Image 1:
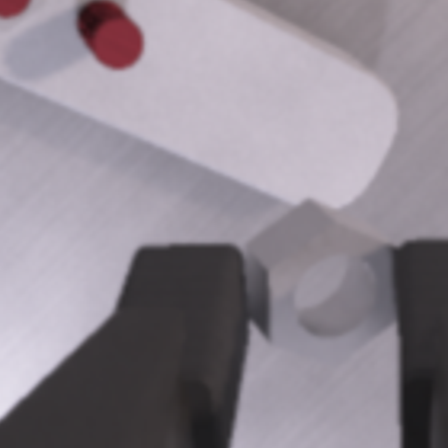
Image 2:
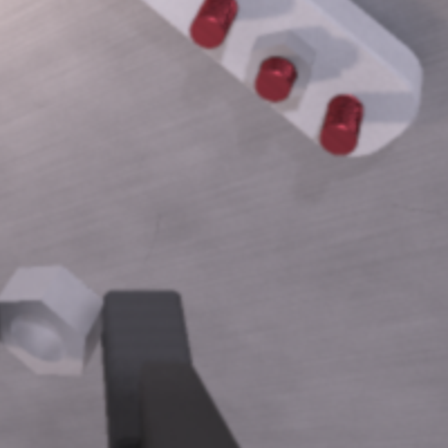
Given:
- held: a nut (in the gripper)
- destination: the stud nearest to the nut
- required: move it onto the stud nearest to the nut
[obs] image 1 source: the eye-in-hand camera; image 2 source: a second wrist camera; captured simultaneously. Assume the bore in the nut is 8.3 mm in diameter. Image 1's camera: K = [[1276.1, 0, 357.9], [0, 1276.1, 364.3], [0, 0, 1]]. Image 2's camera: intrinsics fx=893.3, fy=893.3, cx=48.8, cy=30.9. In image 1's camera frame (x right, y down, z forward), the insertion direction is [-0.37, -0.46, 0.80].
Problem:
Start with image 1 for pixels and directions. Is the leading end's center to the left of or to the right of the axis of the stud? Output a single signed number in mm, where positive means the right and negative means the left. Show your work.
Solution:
Leading end at [307, 268], stud at [119, 44]
Gap along the axis ≈ 79.3 mm
Pushed straight on, it lands at [122, 48]
Its miss has a component of 2.6 px to the right
Scale that way ≈ 6.83 px/mm
Offset = 2.6 / 6.83 = 0.4 mm
=> 0.4
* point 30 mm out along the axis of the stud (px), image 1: [171, 107]
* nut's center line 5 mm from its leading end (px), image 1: [328, 289]
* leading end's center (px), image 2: [60, 301]
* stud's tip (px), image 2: [206, 33]
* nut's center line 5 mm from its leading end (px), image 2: [44, 328]
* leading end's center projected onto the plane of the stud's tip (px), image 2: [205, 30]
